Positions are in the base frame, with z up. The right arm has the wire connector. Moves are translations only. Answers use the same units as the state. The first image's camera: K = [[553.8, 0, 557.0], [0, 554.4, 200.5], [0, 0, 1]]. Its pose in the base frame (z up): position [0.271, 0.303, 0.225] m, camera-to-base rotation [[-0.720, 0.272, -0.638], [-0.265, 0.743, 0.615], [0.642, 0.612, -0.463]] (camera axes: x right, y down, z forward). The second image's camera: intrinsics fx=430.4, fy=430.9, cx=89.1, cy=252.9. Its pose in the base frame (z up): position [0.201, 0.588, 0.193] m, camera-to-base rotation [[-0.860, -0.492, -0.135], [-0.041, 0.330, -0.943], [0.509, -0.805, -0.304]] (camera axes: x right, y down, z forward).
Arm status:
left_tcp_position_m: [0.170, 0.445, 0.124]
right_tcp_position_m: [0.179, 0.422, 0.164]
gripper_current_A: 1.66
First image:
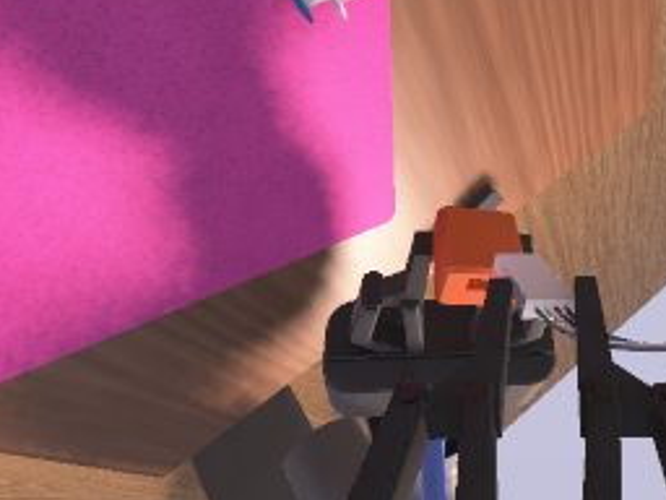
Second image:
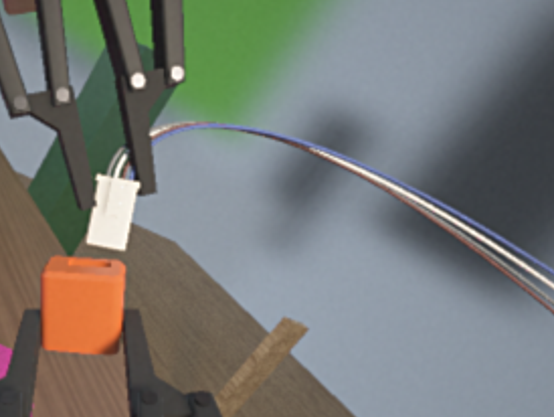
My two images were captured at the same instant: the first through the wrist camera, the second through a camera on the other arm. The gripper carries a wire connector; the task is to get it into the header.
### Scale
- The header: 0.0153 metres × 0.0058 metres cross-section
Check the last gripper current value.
1.66 A

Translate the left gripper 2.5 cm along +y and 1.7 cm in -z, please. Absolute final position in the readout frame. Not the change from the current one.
[0.170, 0.470, 0.107]
